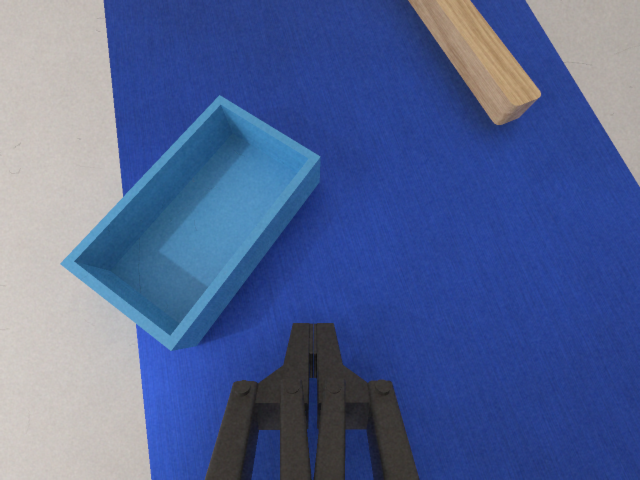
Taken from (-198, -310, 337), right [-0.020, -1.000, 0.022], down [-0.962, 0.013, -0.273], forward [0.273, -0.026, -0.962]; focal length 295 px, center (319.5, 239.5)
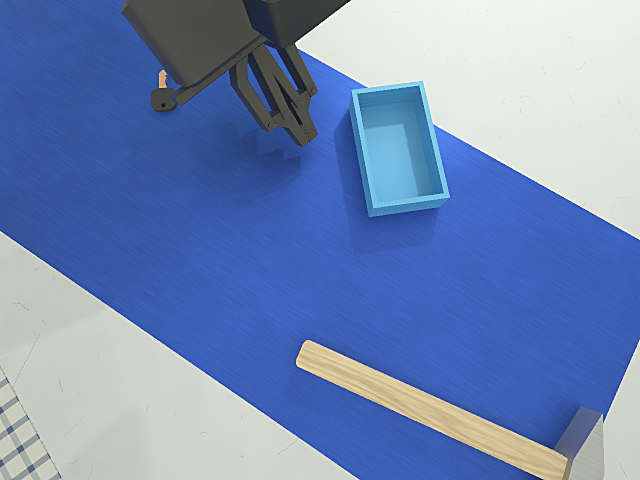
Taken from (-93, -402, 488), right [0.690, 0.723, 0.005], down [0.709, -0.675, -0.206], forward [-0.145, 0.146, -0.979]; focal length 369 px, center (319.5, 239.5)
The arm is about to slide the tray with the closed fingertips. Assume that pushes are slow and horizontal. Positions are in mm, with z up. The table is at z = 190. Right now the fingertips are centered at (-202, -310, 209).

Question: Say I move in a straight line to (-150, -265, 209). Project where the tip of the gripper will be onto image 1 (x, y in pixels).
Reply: (213, 217)

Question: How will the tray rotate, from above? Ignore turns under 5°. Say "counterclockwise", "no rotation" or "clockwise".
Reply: no rotation

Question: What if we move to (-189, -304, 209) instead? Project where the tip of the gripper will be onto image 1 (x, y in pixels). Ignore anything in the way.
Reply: (299, 302)

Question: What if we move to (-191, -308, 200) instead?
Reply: (309, 307)

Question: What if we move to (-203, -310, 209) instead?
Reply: (313, 335)

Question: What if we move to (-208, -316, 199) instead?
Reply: (326, 348)
